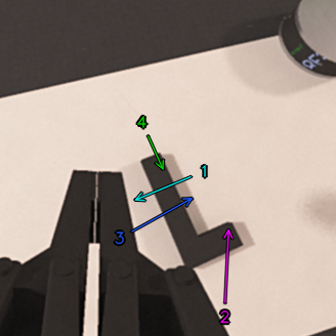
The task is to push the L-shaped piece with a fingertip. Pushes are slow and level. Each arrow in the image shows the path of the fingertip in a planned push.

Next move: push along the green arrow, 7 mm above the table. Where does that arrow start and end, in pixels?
From [148, 135] to [162, 168]

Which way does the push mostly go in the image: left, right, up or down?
down

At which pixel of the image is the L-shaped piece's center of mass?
[183, 215]

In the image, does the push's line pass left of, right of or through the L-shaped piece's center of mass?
Through it

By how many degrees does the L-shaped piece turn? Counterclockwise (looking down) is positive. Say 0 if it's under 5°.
0
